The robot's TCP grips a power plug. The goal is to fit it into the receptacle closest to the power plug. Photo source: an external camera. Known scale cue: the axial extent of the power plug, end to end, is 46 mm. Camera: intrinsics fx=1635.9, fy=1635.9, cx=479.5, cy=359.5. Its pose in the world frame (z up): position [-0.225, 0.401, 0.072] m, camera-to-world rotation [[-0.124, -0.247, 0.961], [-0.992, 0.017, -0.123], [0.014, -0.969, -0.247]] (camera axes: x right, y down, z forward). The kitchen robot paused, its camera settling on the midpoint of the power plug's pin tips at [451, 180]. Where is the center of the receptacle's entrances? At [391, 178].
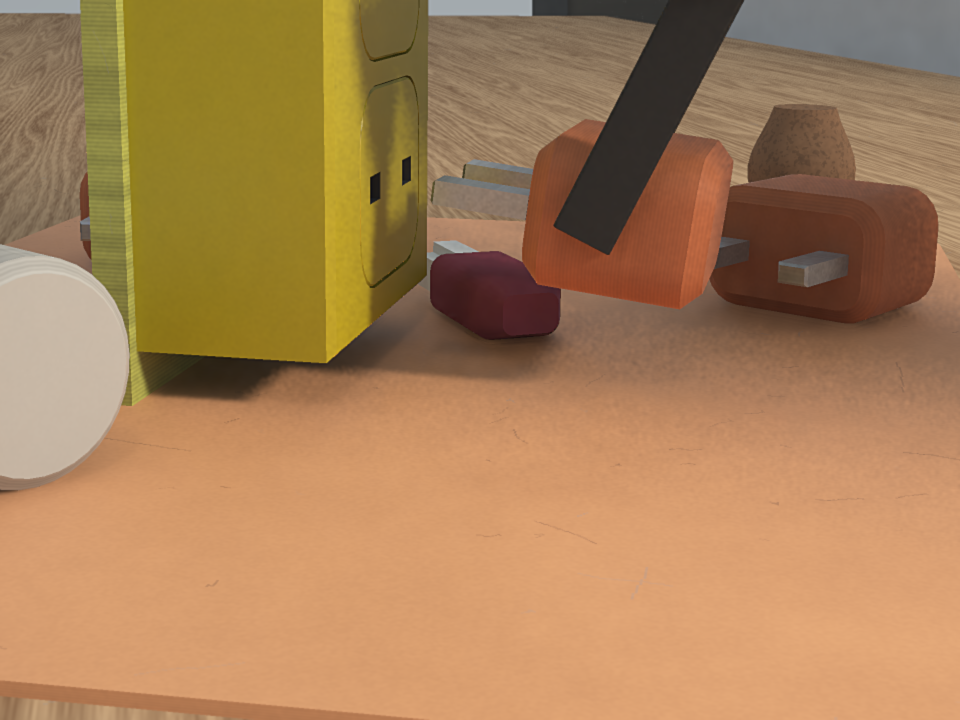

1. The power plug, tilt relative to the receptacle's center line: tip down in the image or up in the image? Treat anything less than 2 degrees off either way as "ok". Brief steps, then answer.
Tip at [451, 180]
30 mm back along its center line: [624, 209]
If it were straight, that would be at [626, 187]
The difference has a component of 21.6 px down in the image
At about 6.01 px/mm, that's 21.6 / 6.01 = 3.6 mm
Its rear end leans asin(3.6 / 30) = 7° that way, so its tip points up in the image
Final answer: Up
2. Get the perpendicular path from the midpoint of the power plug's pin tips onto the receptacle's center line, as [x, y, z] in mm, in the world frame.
[0.0, 0.0, -0.2]
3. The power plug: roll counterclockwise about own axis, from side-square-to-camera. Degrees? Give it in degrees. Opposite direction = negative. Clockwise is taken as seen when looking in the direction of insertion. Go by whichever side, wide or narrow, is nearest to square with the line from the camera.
10
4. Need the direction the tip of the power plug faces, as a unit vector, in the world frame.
[0.34, 0.93, 0.12]
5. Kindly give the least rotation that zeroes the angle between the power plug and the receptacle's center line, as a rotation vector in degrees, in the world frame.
[-6, 2, 2]
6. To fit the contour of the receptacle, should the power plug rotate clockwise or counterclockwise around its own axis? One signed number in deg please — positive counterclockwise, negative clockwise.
0
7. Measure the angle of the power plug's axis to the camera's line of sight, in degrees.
78 degrees
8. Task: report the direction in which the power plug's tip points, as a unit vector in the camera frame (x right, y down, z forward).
[-0.97, -0.18, 0.18]
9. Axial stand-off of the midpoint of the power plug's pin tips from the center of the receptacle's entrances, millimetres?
10.5 mm
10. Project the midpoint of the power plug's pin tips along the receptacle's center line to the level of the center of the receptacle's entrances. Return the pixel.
[391, 177]
